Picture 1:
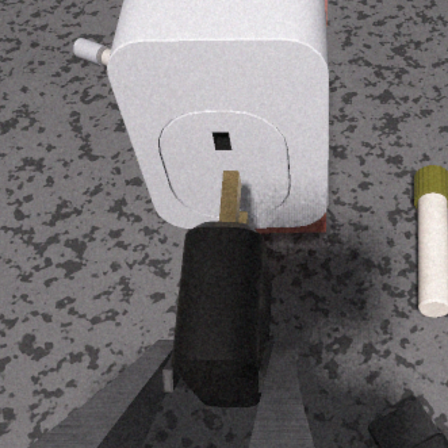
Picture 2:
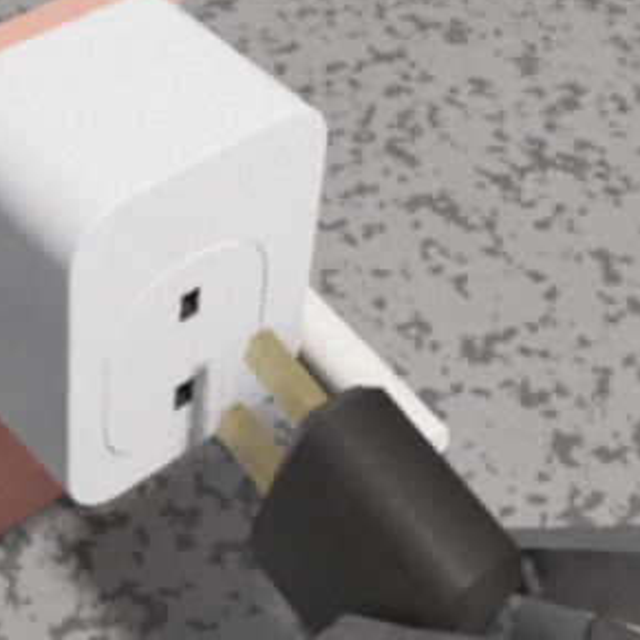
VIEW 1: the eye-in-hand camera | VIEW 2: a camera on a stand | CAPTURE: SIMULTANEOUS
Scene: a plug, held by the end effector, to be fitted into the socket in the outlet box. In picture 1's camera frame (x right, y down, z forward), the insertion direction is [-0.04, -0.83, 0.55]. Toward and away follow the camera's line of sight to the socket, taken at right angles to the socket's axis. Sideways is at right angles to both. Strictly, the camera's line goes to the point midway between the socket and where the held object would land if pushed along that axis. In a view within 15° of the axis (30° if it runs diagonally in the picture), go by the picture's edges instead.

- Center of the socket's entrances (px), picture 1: x=227, y=169
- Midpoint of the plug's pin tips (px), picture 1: x=237, y=196
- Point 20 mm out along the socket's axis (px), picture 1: x=223, y=225
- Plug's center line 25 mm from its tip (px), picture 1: x=231, y=281
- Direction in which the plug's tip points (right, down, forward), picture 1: [0.01, -0.93, 0.38]
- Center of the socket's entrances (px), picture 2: x=186, y=350
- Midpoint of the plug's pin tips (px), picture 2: x=239, y=378
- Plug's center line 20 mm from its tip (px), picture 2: x=314, y=472
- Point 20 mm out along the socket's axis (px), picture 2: x=265, y=425
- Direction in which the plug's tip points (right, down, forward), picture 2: [-0.59, -0.64, 0.50]
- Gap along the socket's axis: 10.0 mm
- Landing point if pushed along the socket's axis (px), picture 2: x=201, y=342
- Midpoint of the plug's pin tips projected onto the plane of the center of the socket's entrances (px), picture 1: x=238, y=169

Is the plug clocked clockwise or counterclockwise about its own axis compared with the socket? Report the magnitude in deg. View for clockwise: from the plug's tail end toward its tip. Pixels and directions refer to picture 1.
1° clockwise

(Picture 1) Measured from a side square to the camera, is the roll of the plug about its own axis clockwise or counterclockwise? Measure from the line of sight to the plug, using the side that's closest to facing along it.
Counterclockwise

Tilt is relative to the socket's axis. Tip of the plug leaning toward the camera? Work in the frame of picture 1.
Yes

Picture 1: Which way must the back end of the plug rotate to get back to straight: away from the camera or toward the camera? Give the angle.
Toward the camera, 12°

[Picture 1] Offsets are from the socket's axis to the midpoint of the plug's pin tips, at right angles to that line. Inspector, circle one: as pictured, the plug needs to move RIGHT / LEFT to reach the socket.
Left

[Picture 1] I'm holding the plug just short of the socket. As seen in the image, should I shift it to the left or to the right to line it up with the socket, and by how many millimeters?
To the left, 3.2 mm
